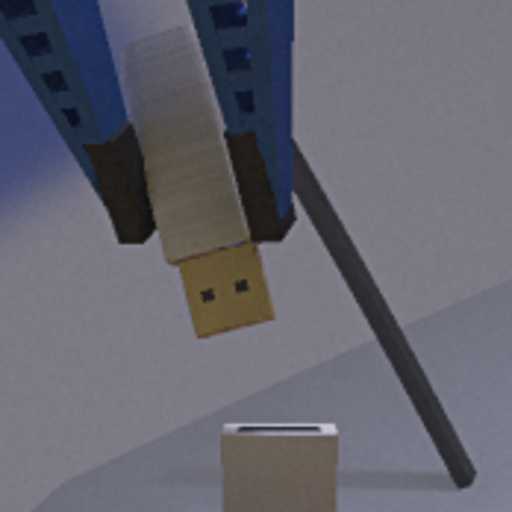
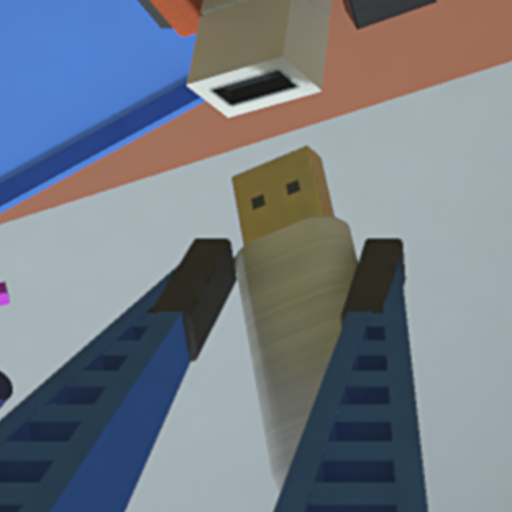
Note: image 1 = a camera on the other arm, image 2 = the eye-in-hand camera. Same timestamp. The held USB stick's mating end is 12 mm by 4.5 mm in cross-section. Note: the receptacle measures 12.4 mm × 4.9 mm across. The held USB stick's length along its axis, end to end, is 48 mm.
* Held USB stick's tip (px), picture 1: [236, 328]
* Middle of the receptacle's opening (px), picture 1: [279, 429]
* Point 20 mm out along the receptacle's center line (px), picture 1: [279, 297]
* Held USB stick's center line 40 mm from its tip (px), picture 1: [175, 85]
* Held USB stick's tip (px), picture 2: [276, 166]
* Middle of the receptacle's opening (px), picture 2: [254, 88]
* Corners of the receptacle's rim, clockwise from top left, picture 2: [210, 89], [278, 69], [298, 86], [231, 105]
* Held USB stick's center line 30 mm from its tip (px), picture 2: [316, 363]
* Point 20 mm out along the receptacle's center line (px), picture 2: [236, 205]
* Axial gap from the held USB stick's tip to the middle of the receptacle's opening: 15.4 mm
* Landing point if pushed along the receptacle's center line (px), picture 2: [288, 76]
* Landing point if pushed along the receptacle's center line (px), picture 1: [237, 429]

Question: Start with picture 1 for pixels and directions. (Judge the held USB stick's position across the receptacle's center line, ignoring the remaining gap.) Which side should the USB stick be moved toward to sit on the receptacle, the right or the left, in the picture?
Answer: right

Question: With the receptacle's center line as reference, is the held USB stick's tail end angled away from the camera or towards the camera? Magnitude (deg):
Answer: Away, 8 degrees

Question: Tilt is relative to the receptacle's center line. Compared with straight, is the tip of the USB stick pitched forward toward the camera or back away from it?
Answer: The tip is pitched forward toward the camera.

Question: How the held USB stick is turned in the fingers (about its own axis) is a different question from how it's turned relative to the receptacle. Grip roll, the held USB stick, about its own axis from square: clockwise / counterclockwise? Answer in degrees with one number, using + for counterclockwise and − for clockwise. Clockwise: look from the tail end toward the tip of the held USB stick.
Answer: 15

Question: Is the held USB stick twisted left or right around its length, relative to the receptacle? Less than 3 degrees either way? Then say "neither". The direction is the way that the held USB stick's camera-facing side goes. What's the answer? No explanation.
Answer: Left

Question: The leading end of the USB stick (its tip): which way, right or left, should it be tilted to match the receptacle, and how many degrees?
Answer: Left, 14°
